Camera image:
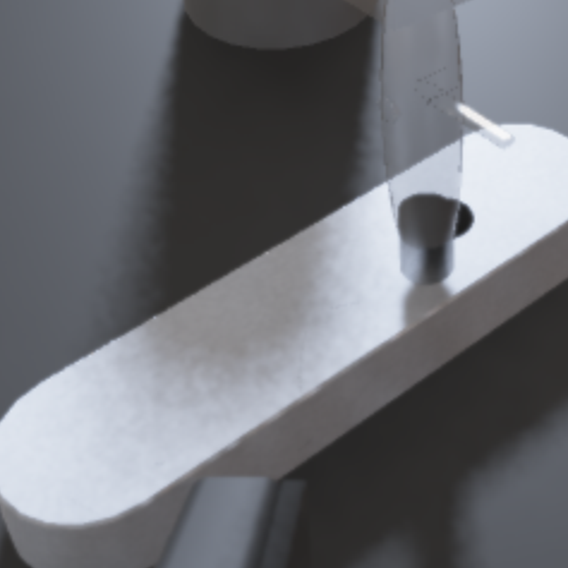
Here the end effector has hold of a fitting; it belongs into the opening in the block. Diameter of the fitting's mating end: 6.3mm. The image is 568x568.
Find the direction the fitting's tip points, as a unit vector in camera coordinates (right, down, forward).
[-0.03, 0.85, 0.53]
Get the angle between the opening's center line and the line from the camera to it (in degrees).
45°
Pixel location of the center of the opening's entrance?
(443, 218)
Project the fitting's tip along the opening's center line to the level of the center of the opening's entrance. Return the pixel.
(427, 278)
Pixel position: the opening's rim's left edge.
(414, 220)
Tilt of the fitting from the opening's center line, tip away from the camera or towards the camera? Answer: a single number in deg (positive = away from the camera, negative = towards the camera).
-7
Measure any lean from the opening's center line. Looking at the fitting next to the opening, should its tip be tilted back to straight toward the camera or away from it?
Its tip should be tilted back away from the camera.
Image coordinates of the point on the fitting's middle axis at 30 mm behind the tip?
(420, 47)
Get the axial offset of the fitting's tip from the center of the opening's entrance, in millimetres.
1.8 mm
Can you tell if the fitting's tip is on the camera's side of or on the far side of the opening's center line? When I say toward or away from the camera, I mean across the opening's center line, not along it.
camera's side
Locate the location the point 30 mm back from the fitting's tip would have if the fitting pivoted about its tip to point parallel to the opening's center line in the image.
(419, 66)
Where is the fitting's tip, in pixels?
(427, 268)
